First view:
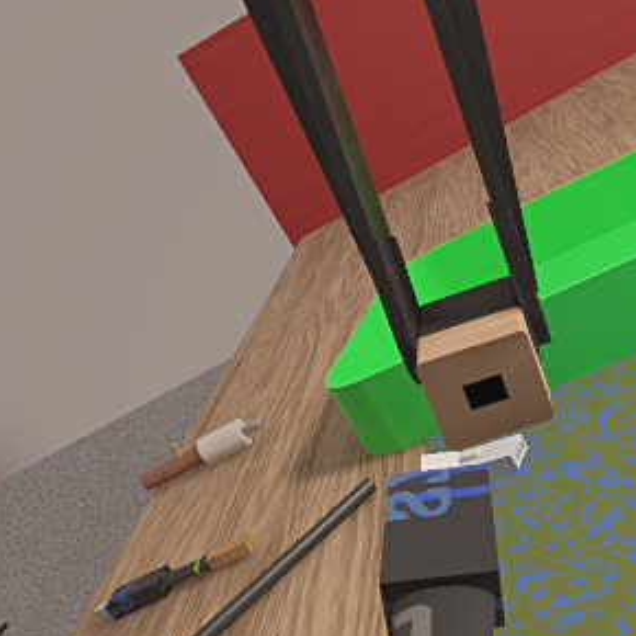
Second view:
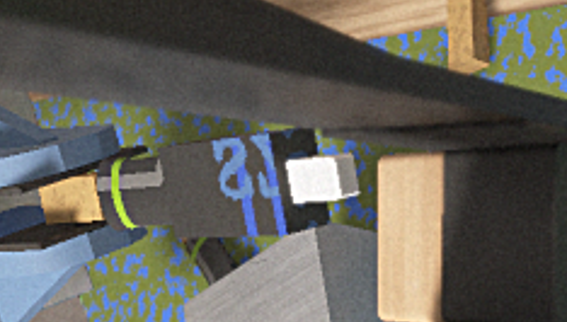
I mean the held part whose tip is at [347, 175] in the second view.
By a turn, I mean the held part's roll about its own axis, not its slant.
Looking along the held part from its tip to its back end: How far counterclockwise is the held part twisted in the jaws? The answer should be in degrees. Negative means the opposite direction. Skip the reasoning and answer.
-7
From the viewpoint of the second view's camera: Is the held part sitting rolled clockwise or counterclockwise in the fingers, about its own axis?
clockwise
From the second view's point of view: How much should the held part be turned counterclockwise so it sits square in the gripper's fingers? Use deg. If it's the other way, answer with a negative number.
7
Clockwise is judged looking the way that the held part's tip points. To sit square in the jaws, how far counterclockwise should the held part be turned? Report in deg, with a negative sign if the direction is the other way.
-7
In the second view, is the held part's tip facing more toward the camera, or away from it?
toward
